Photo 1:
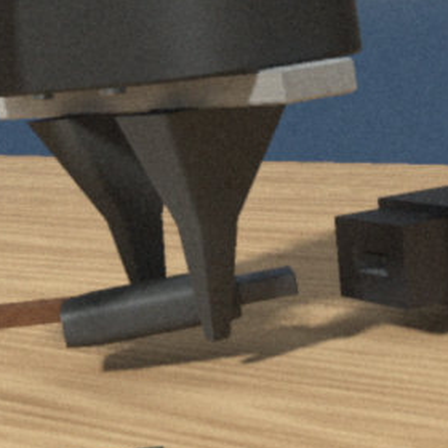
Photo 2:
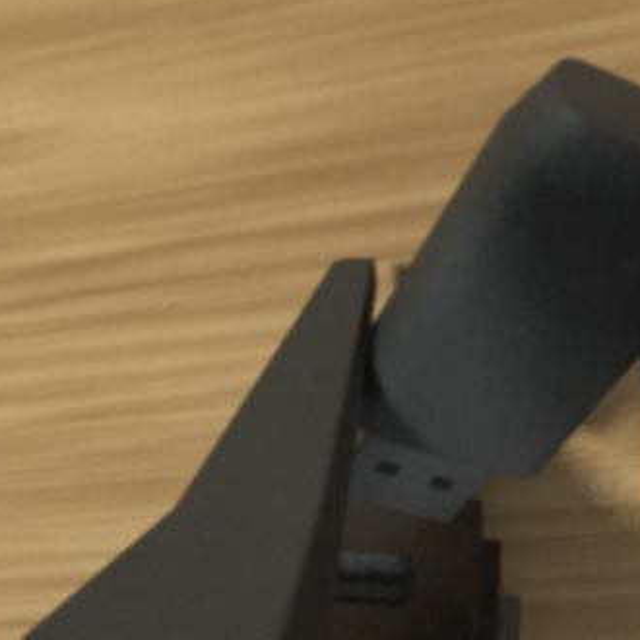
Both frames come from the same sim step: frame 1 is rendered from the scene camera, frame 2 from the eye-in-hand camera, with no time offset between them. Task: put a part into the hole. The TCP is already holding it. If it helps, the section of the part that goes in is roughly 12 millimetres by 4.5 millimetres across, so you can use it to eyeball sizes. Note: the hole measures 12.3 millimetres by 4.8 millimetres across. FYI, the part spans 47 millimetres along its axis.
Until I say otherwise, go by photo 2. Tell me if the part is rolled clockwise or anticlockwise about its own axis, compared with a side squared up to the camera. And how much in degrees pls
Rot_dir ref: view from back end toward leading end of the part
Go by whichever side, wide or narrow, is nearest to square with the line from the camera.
anticlockwise, 28 deg
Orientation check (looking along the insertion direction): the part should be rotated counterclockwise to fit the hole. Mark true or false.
False
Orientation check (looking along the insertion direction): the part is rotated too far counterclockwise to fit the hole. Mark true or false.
True
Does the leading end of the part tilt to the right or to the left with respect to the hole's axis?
left
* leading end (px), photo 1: (294, 279)
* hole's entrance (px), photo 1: (370, 262)
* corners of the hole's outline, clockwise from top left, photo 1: (353, 248), (386, 253), (387, 276), (354, 270)
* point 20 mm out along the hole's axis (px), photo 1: (289, 278)
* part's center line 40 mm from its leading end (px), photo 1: (101, 316)
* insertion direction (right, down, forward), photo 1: [0.81, -0.14, 0.57]
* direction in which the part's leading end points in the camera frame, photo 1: [0.97, -0.18, 0.12]
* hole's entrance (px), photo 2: (355, 577)
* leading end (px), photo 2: (391, 486)
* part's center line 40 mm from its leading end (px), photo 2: (607, 194)
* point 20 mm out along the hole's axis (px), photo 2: (333, 474)
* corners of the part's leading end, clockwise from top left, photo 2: (335, 447), (450, 480), (448, 525), (328, 492)
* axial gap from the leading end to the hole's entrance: 16 mm
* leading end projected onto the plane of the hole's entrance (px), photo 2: (403, 566)
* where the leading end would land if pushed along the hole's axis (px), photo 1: (357, 266)
